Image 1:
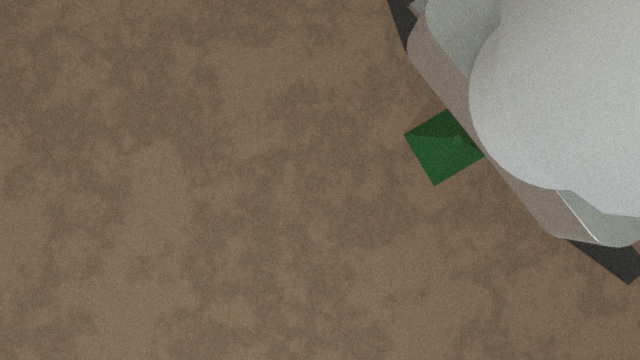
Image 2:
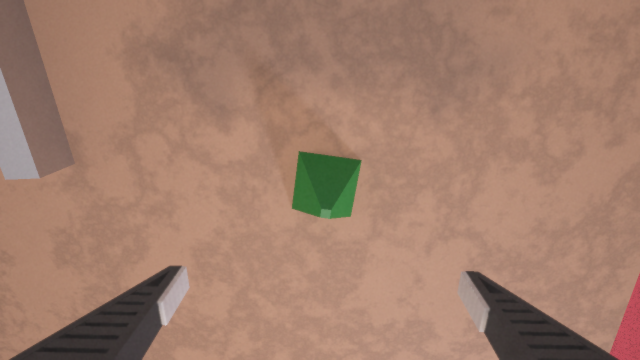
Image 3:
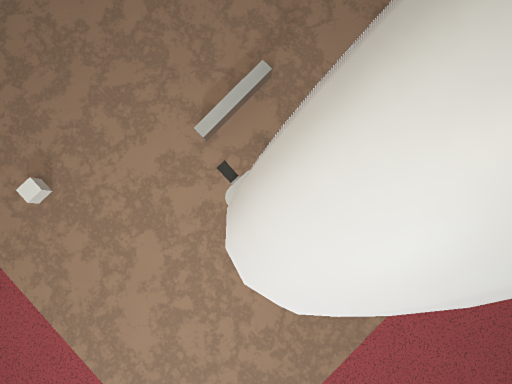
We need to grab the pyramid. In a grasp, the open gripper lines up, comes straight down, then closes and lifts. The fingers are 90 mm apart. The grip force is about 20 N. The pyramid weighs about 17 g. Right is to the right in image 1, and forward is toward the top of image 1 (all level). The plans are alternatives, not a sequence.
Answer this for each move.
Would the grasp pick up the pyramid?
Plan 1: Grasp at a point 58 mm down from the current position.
Yes.
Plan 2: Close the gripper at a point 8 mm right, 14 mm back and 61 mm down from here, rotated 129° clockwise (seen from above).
No.
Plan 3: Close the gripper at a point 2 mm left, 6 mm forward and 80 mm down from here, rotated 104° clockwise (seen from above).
Yes.
